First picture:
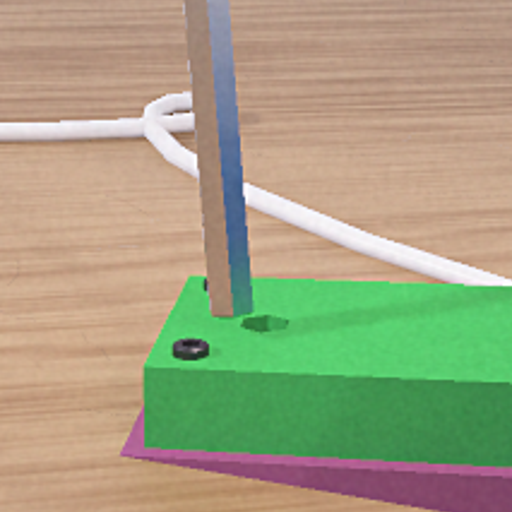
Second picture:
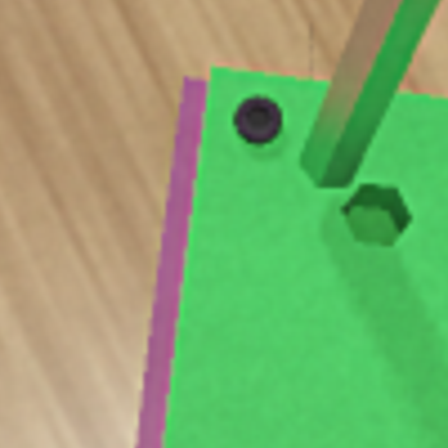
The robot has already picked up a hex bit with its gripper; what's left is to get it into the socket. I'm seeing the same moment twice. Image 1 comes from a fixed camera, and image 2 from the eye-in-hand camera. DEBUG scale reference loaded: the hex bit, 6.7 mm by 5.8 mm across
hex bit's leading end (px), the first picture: (231, 313)
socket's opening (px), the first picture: (264, 323)
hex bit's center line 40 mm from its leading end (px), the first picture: (207, 21)
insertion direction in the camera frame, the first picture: [0.06, 0.93, 0.35]
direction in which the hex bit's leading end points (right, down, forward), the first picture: [0.12, 0.96, 0.27]
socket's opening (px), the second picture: (376, 214)
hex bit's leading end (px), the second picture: (329, 162)
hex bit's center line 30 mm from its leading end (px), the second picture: (390, 27)
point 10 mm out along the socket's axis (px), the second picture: (389, 184)
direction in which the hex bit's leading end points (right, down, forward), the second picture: [-0.27, 0.48, 0.83]
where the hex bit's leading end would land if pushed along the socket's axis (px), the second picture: (326, 173)
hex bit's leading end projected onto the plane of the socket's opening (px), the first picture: (232, 336)
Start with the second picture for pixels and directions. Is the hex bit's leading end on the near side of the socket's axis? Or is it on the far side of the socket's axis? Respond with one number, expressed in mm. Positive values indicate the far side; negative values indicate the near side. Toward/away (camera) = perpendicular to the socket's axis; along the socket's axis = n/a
2
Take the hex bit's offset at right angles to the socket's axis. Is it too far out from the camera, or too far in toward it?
Too far out from the camera, 2 mm.
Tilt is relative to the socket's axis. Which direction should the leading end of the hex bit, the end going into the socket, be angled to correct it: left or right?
right
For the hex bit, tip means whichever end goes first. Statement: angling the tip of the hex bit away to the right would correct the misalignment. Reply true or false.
true
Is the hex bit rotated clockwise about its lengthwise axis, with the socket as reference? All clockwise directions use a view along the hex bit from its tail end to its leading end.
no
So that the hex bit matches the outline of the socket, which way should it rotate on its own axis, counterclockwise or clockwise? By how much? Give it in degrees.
clockwise, 12.3°
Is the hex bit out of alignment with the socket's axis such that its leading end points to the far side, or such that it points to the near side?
near side
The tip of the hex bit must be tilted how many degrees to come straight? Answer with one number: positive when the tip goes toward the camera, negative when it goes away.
-5.5°
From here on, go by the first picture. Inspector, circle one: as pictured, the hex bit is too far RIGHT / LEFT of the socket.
Left
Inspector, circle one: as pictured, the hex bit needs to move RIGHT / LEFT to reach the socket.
Right
